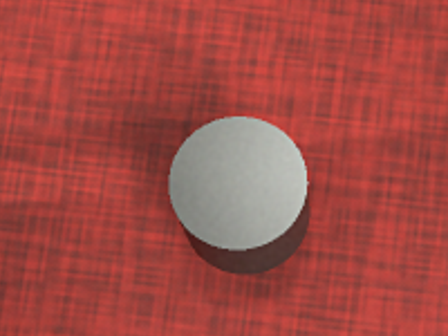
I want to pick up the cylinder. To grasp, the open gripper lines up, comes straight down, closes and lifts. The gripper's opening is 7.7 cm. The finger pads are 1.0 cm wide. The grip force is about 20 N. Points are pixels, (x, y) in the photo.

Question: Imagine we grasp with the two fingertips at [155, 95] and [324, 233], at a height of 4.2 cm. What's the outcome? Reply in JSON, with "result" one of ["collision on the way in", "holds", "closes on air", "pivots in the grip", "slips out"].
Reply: {"result": "closes on air"}
